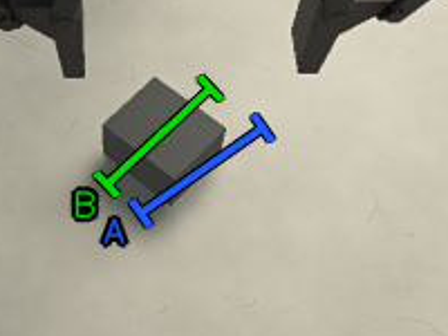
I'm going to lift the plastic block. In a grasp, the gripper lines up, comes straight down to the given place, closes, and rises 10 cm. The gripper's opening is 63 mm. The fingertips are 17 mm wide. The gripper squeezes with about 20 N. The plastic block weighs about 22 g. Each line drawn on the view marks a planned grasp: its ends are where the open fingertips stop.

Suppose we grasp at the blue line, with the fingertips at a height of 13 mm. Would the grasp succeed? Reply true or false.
true
